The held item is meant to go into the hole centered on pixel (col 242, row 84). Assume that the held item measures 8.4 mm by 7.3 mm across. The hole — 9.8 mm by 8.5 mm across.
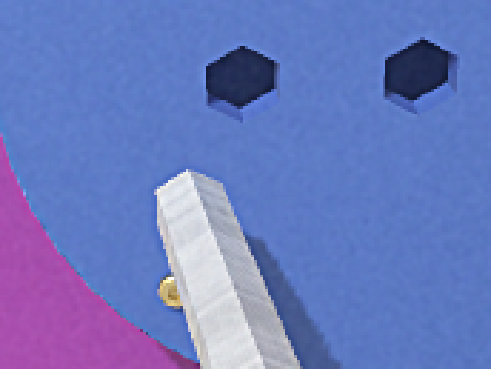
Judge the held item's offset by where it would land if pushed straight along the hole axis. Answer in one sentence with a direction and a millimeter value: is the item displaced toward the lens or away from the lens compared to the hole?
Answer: It is displaced 8.5 mm away from the lens.
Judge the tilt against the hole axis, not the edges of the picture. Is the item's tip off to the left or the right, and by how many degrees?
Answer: The left, 7.0°
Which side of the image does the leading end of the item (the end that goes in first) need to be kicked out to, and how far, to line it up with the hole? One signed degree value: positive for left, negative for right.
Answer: -7.0°
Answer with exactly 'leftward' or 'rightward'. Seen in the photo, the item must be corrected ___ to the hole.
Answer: rightward
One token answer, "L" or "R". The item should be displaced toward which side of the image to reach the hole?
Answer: R
